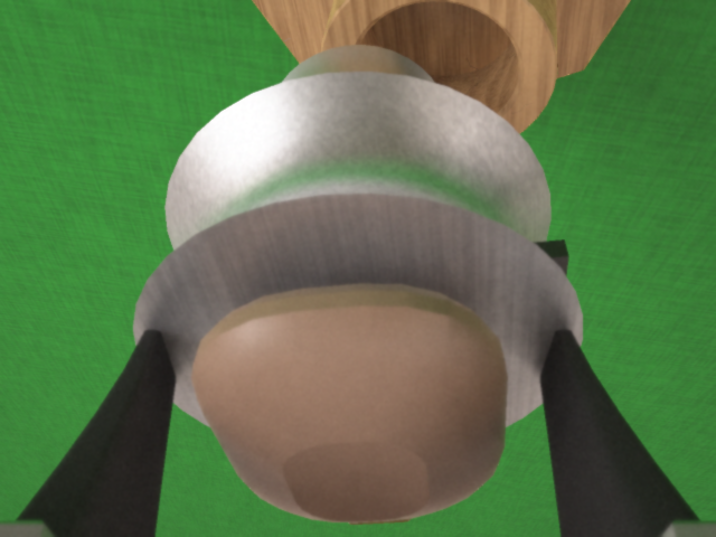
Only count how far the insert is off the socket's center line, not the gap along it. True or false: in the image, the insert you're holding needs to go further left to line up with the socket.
False
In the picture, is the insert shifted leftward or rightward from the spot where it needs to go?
It's shifted leftward.
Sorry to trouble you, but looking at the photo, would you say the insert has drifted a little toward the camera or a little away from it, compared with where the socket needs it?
toward
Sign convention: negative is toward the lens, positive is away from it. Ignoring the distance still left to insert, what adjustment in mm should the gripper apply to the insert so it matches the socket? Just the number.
1.5
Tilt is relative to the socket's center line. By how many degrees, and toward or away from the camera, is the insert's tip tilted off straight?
8 degrees, away from the camera.
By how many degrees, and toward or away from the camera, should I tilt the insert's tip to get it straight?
8 degrees, toward the camera.
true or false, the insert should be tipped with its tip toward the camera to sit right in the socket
true
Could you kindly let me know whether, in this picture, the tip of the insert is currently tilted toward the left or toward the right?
The tip is tilted toward the left.
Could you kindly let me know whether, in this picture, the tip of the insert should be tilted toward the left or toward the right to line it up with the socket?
The tip should be tilted toward the right.
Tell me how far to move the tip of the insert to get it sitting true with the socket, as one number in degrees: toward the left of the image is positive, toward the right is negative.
-8°
